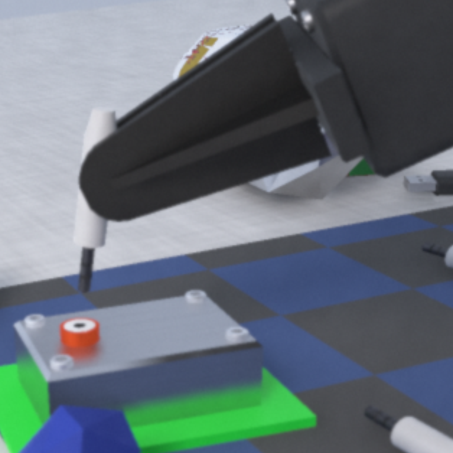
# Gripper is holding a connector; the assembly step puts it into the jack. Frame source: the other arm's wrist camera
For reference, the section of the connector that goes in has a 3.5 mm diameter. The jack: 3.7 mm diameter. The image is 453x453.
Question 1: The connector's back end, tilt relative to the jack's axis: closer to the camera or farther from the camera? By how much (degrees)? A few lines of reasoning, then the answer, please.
If it were straight, the connector would be seen about 69° from end-on
It's seen about 69° from end-on
Its back end leans 69 - 69 = 0°
Answer: 0 degrees
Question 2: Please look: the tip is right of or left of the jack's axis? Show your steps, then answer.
Tip at (83, 291), jack at (79, 325)
Gap along the axis ≈ 10.2 mm
Pushed straight in, it lands at (85, 325)
Its miss has a component of 5.8 px right
Scale that way ≈ 3.56 px/mm
Offset = 5.8 / 3.56 = 1.6 mm
Answer: right
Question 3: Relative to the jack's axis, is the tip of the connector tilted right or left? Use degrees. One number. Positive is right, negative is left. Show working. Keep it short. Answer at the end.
Tip at (83, 291)
30 mm back along its center line: (95, 184)
If it were straight, that would be at (78, 183)
The difference has a component of 16.8 px right
At about 3.82 px/mm, that's 16.8 / 3.82 = 4.4 mm
Its back end leans asin(4.4 / 30) = 8° that way, so its tip points left
Answer: -8
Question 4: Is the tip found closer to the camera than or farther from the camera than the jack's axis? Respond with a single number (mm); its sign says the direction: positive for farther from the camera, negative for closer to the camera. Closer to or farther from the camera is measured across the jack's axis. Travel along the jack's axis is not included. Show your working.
Tip at (83, 291), jack at (79, 325)
Gap along the axis ≈ 10.2 mm
Pushed straight in, it lands at (85, 325)
Its miss has a component of 0.2 px closer to the camera
Scale that way ≈ 1.37 px/mm
Offset = 0.2 / 1.37 = 0.1 mm
Answer: -0.1
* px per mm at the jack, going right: 3.6
